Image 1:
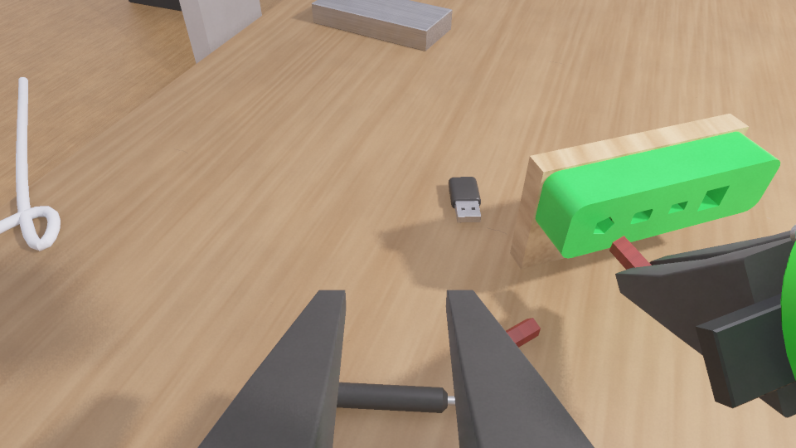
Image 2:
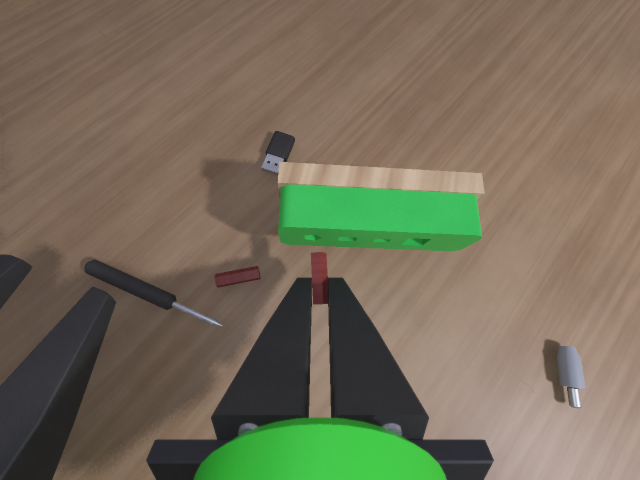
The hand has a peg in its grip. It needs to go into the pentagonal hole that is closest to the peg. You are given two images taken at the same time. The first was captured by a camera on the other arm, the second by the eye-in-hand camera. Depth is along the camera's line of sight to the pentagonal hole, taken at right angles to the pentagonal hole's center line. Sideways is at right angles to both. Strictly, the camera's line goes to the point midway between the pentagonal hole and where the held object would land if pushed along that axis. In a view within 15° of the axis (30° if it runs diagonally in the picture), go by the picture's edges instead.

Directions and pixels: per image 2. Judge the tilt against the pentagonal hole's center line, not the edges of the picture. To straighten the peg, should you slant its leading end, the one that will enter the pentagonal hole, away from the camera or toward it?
away
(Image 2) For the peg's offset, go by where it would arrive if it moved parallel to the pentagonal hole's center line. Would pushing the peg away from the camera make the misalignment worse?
Yes
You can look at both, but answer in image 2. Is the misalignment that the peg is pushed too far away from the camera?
Yes
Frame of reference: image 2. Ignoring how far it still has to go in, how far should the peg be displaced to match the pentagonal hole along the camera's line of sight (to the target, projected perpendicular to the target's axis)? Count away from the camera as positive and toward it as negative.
-4.1 mm
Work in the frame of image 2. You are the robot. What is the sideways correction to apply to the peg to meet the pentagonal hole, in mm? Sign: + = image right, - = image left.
-2.9 mm
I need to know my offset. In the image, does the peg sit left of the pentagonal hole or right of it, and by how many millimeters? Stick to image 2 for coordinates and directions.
Right of it, 2.9 mm
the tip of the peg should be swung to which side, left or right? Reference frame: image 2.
right
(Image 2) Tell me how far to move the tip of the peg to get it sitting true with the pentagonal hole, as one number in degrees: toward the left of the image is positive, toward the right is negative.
-5°
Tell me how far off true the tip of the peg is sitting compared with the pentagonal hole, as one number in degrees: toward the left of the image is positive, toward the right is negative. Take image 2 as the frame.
5°
